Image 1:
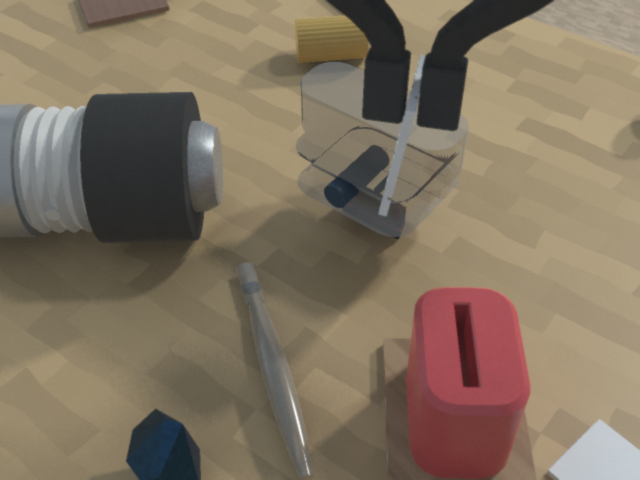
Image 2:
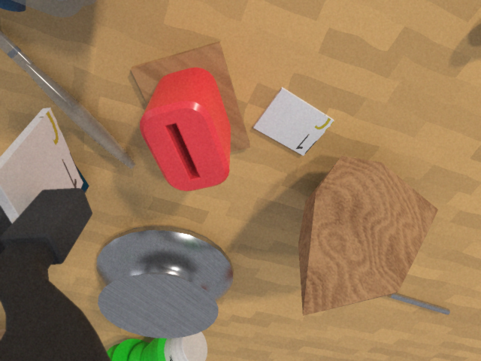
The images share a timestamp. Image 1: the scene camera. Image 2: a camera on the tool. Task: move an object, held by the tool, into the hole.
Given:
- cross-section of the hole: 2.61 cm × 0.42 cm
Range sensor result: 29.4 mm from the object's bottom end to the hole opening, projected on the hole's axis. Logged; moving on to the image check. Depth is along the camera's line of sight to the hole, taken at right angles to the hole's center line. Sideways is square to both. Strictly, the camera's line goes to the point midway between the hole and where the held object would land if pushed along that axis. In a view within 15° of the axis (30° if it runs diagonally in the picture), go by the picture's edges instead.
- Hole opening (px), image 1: (466, 343)
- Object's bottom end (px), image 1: (389, 185)
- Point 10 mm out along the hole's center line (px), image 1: (471, 319)
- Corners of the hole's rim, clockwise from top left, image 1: (453, 303), (469, 303), (480, 386), (463, 386)
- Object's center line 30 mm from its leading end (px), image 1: (416, 89)
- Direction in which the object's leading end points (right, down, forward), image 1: [-0.14, 0.69, 0.71]
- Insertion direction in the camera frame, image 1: [0.01, 0.68, 0.74]
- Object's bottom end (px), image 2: (64, 148)
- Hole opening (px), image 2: (183, 153)
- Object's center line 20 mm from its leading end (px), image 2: (39, 190)
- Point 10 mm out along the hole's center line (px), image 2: (179, 169)
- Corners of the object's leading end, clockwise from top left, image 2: (42, 108), (51, 107), (83, 182), (76, 183)
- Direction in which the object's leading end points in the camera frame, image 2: [-0.15, -0.57, 0.81]
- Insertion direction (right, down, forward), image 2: [-0.01, -0.62, 0.78]
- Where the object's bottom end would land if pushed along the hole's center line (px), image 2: (99, 101)
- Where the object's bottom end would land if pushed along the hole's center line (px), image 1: (384, 260)

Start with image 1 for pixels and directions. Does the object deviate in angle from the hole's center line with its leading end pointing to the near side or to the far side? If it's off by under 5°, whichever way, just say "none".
none

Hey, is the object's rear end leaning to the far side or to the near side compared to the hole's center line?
Far side

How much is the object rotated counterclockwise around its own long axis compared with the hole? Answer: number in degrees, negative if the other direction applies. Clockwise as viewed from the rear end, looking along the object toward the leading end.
-11.5

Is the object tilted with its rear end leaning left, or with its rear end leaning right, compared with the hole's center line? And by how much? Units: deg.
Right, 8.3°

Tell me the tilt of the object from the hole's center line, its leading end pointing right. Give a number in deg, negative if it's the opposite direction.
-8.3

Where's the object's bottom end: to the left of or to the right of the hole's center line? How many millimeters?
Left, 25 mm

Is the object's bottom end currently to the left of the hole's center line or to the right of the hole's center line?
Left

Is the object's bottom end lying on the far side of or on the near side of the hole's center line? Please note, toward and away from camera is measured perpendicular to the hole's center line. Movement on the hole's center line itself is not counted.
Far side

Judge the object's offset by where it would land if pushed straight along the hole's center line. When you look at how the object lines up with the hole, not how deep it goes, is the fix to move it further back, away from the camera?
No
